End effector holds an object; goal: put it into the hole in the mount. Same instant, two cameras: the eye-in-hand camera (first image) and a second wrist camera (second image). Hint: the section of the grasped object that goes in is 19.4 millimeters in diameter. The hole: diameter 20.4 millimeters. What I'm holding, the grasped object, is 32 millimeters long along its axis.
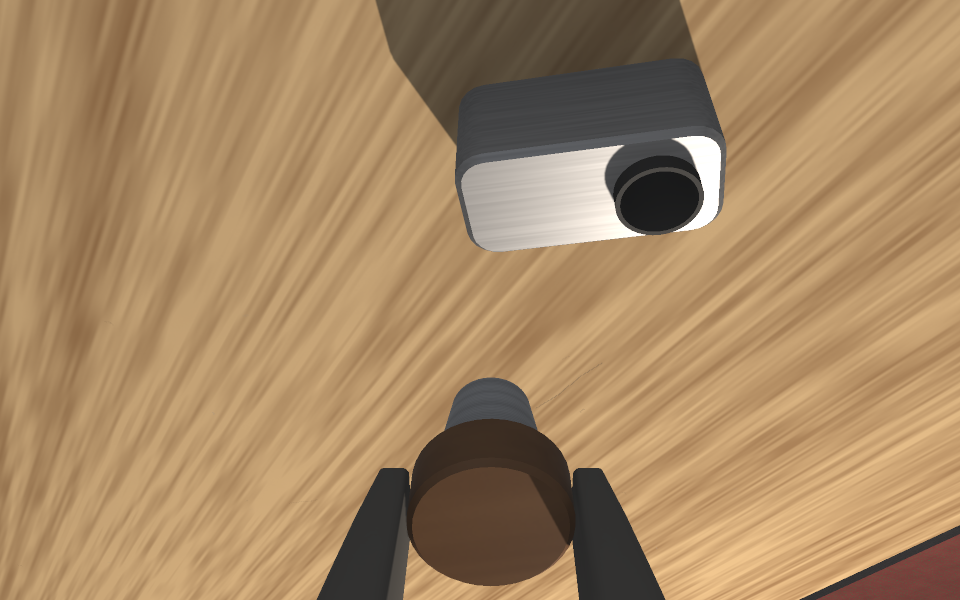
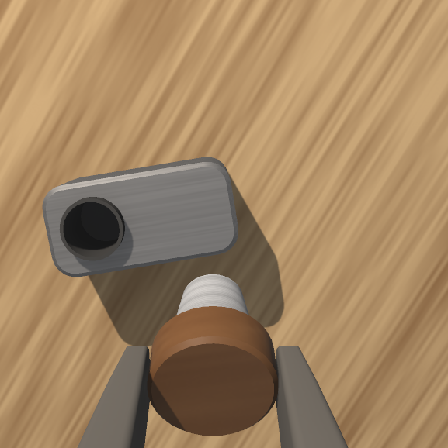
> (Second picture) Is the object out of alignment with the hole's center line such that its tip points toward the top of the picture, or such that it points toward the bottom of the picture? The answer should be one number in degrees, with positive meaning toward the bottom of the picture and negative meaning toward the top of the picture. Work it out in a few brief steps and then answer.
Tip at (212, 299)
30 mm back along its center line: (212, 384)
If it were straight, that would be at (213, 341)
The difference has a component of 45.6 px toward the bottom of the picture
At about 4.64 px/mm, that's 45.6 / 4.64 = 9.8 mm
Its rear end leans asin(9.8 / 30) = 19° that way, so its tip points toward the top of the picture
Final answer: -19

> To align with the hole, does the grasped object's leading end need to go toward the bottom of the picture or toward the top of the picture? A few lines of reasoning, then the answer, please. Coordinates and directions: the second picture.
Tip at (212, 299), hole at (91, 229)
Gap along the axis ≈ 70.0 mm
Pushed straight in, it lands at (211, 244)
Its miss has a component of 15.2 px toward the bottom of the picture
Scale that way ≈ 2.71 px/mm
Offset = 15.2 / 2.71 = 5.6 mm
Final answer: Up

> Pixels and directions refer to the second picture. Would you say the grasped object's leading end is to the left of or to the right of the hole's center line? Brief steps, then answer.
Tip at (212, 299), hole at (91, 229)
Gap along the axis ≈ 70.0 mm
Pushed straight in, it lands at (211, 244)
Its miss has a component of 119.9 px to the right
Scale that way ≈ 2.76 px/mm
Offset = 119.9 / 2.76 = 43.4 mm
Final answer: Right
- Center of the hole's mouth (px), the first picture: (659, 202)
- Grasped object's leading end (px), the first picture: (491, 410)
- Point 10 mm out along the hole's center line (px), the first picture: (664, 228)
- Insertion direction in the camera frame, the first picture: [0.01, -0.72, 0.69]
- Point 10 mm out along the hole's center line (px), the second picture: (85, 234)
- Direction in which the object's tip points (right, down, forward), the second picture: [0.00, -0.46, 0.89]
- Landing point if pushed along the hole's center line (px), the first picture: (492, 184)

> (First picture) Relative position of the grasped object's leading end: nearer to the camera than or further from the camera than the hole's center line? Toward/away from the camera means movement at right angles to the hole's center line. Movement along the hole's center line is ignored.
Nearer
